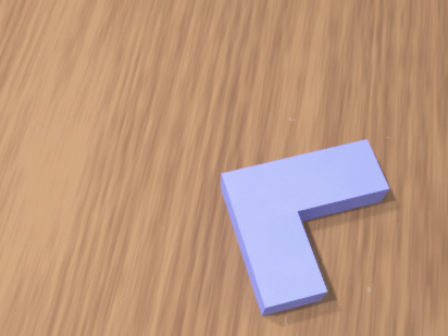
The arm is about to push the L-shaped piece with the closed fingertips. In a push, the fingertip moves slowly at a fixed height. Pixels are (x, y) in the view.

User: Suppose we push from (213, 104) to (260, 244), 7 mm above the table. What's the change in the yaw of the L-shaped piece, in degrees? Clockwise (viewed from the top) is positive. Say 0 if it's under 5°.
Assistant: -44
